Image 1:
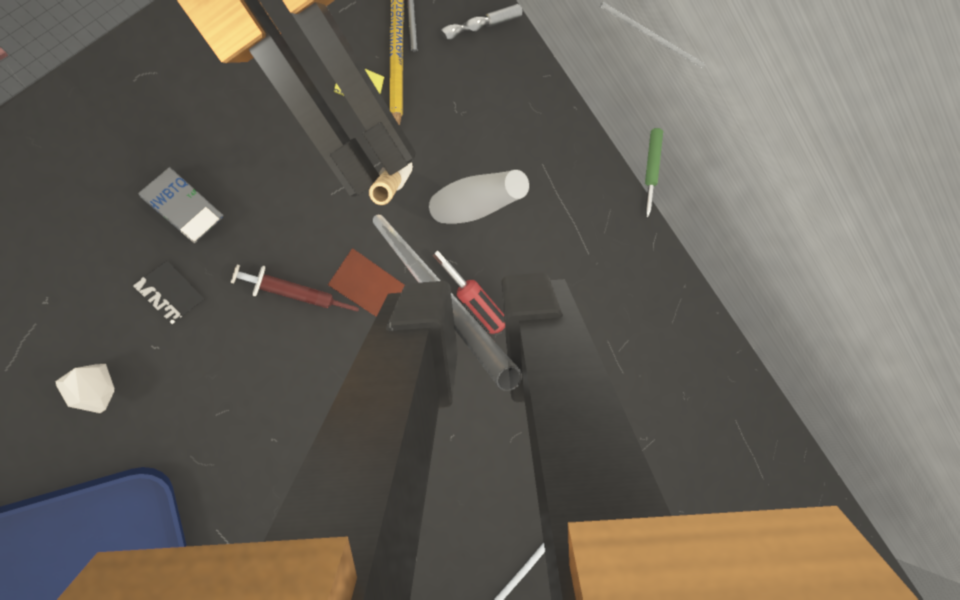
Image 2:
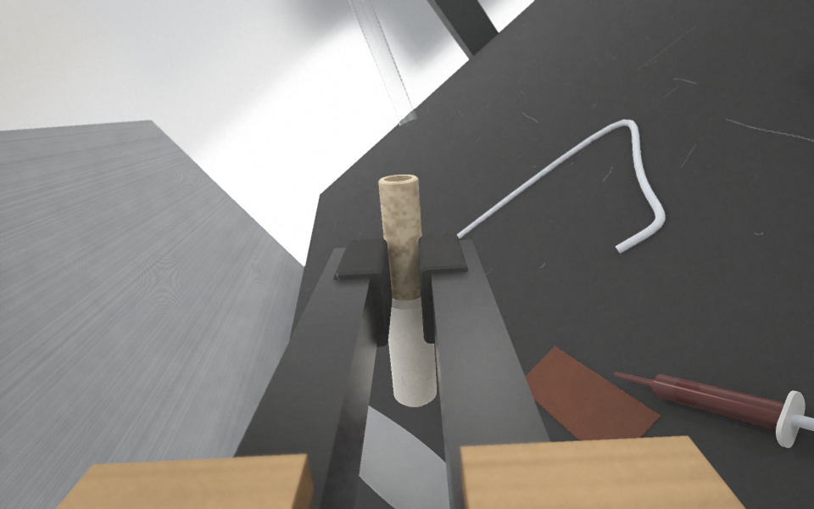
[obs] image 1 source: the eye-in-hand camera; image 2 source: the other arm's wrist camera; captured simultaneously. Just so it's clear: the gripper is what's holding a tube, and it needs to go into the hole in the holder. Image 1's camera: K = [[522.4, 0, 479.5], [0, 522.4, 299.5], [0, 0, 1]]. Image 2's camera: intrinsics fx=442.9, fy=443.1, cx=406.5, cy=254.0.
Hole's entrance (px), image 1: [380, 193]
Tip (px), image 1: [378, 220]
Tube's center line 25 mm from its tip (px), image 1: [389, 233]
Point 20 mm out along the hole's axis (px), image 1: [372, 205]
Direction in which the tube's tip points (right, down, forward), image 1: [-0.33, -0.33, 0.89]
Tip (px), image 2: [408, 121]
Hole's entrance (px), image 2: [398, 178]
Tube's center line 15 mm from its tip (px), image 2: [384, 62]
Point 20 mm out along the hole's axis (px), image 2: [391, 91]
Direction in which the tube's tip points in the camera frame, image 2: [0.39, 0.89, 0.24]
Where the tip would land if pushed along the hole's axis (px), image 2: [412, 171]
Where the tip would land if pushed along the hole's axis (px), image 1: [383, 212]
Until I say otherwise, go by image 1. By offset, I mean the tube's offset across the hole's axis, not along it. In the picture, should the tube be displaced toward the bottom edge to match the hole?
No
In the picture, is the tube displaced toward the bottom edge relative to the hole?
Yes
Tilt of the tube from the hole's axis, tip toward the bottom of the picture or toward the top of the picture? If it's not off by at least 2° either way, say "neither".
Down
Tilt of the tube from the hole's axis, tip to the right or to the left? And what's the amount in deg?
19° left
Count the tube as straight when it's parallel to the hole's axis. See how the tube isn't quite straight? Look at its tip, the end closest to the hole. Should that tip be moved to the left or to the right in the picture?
Right
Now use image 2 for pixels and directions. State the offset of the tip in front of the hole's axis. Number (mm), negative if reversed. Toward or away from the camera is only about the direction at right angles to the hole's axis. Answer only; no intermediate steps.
-7.2
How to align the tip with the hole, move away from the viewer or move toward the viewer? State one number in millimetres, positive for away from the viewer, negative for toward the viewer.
-7.2
